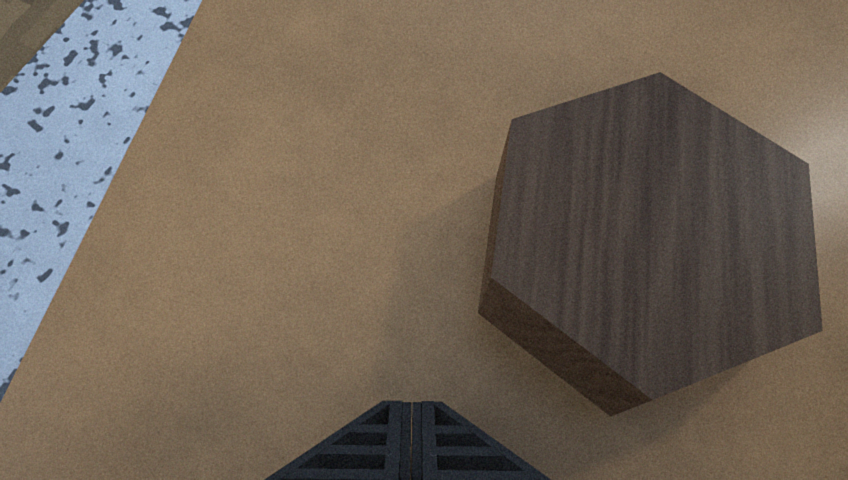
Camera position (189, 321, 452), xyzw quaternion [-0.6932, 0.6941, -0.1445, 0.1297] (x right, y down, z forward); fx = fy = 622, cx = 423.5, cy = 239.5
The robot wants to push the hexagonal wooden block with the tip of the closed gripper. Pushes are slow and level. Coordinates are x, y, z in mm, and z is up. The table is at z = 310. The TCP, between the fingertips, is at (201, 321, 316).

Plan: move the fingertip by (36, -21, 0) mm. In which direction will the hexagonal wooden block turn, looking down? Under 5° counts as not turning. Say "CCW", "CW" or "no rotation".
CW

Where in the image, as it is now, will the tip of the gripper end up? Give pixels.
(501, 272)

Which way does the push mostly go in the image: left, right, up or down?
up

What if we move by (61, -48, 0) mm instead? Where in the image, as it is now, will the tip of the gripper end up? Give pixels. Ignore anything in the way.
(604, 176)
